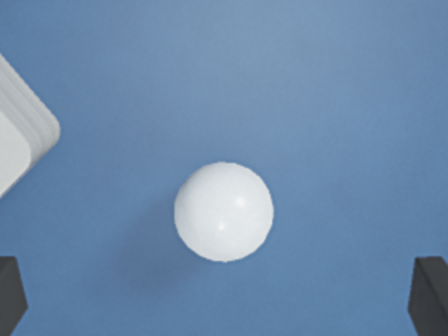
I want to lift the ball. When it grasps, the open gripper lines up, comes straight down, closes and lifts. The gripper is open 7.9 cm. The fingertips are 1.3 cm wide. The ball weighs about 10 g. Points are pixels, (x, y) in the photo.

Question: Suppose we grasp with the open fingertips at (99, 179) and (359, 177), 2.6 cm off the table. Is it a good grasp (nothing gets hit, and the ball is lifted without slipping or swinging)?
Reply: No
